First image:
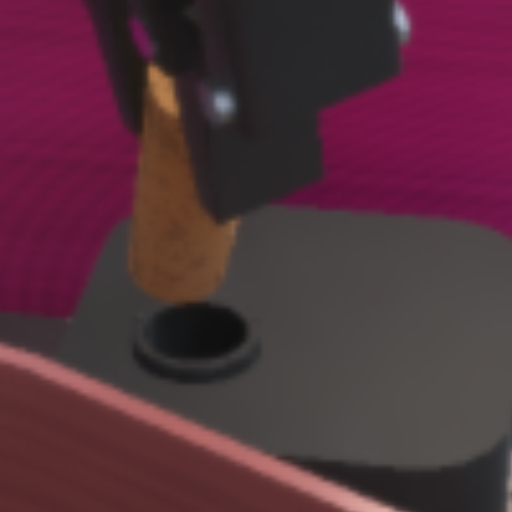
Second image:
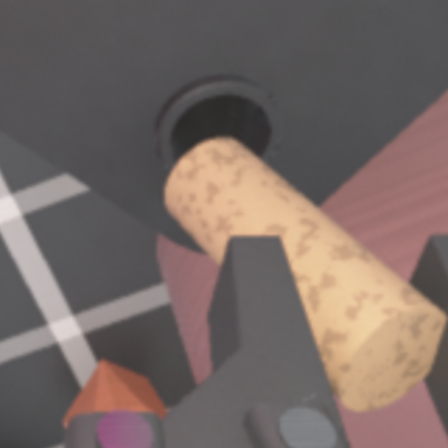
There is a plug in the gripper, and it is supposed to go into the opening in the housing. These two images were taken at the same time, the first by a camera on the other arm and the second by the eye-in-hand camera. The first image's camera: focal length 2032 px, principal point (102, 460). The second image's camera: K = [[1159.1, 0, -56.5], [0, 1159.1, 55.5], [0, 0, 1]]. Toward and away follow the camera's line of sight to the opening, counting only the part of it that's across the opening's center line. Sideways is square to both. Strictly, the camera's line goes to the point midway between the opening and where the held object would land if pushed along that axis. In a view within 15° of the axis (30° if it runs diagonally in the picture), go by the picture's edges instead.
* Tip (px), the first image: (176, 264)
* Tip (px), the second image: (207, 180)
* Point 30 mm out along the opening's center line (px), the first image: (192, 106)
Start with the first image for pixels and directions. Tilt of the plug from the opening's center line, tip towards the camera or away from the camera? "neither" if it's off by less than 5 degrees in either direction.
Away
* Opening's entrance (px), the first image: (196, 331)
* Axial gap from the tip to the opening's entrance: 8 mm
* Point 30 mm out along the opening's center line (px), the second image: (294, 299)
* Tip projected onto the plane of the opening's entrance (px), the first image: (177, 319)
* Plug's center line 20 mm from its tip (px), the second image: (317, 285)
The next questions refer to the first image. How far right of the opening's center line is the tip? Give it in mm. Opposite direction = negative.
-2
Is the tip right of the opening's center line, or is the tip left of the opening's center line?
Left
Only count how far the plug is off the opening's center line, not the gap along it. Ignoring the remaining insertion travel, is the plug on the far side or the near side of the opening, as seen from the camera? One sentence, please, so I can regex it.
It is on the far side.
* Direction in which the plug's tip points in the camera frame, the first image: [-0.08, 0.53, 0.84]
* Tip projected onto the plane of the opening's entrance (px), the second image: (192, 143)
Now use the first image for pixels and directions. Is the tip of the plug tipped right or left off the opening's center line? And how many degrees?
7 degrees left
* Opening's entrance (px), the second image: (220, 138)
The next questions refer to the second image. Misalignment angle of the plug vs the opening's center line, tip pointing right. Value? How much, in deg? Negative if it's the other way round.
-18
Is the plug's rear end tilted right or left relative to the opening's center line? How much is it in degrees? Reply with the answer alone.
18 degrees right
